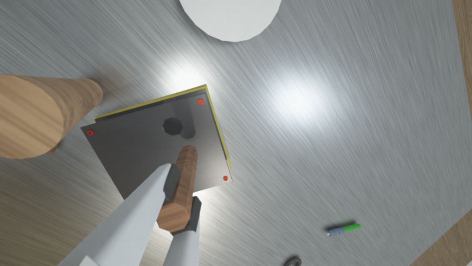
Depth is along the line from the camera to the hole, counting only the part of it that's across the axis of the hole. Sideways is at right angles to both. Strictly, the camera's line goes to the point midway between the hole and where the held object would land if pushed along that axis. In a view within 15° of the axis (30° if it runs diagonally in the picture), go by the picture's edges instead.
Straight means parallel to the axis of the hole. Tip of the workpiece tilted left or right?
Right
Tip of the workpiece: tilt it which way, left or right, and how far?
2° to the left
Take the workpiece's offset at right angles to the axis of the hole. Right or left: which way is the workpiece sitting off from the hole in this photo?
right
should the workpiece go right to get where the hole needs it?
no
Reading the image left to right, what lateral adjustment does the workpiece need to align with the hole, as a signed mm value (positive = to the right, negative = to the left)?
-17.7 mm
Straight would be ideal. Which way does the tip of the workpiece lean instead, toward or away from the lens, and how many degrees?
Away from the lens, 7°
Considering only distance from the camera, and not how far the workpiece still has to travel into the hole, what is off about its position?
It is too far from the camera
